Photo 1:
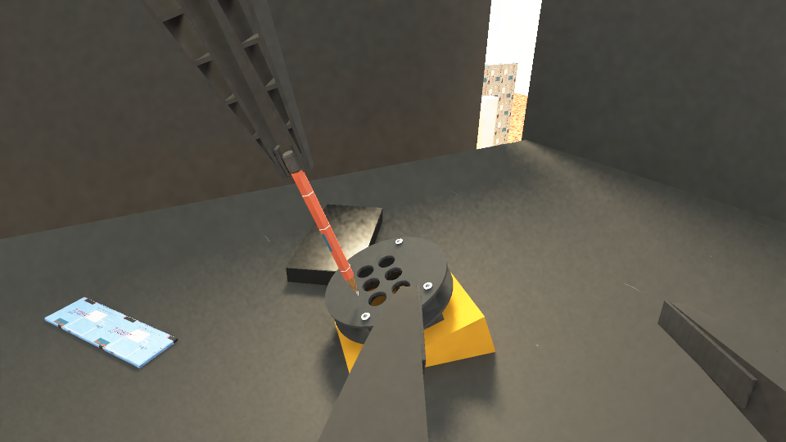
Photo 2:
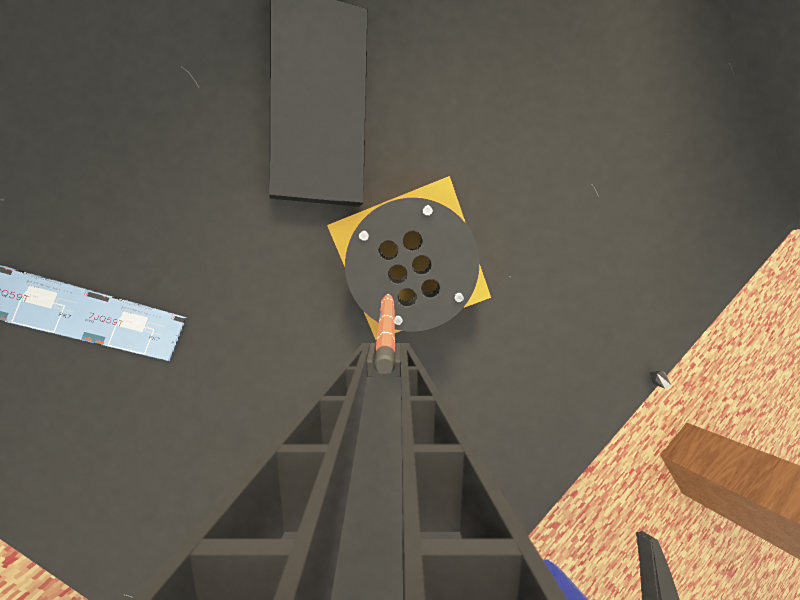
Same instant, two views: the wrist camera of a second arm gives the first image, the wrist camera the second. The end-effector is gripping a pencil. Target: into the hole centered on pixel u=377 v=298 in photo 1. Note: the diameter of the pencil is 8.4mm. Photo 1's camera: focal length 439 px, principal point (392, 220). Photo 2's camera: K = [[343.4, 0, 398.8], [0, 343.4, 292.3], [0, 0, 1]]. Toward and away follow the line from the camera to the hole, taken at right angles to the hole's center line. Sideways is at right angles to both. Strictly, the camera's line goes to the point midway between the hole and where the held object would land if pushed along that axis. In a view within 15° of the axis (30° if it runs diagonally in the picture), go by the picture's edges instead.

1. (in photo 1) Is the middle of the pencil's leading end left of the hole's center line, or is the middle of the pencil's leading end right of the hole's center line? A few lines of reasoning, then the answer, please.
Leading end at (358, 294), hole at (377, 298)
Gap along the axis ≈ 4.4 mm
Pushed straight in, it lands at (360, 299)
Its miss has a component of 15.5 px left
Scale that way ≈ 1.38 px/mm
Offset = 15.5 / 1.38 = 11.2 mm
Answer: left
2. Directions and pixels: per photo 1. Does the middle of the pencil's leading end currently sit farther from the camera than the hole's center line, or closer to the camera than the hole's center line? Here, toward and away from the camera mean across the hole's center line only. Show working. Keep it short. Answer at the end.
Photo 1: leading end at (358, 294), hole at (377, 298)
Photo 2: leading end at (388, 294), hole at (406, 297)
Let g be the gap along the axis, d the offset away from photo 1's camera, and s the offset to the right in photo 1
s ≈ -11.2 mm
In photo 1 it looks 8.7 mm out along the axis: 0.78 g + 0.63 d + 0.01 s = 8.7
In photo 2 it looks -3.7 mm out along the axis: 0.22 g - 0.93 d - 0.3 s = -3.7
Solving: g = 4.3 mm, d = 8.6 mm
Answer: farther
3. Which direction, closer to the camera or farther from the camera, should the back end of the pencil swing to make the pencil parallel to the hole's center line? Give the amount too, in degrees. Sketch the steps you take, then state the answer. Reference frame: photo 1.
If it were straight, the pencil would be seen about 53° from end-on
It's seen about 51° from end-on
Its back end leans 53 - 51 = 2° closer to the camera, so its leading end points farther from the camera
Answer: farther, 2 degrees
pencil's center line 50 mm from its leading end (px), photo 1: (332, 242)
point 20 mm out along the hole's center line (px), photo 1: (367, 278)
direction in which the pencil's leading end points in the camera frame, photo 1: [0.30, 0.79, 0.53]
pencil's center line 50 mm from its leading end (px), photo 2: (387, 314)
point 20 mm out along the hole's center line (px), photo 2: (407, 304)
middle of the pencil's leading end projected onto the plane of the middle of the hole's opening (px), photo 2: (388, 293)
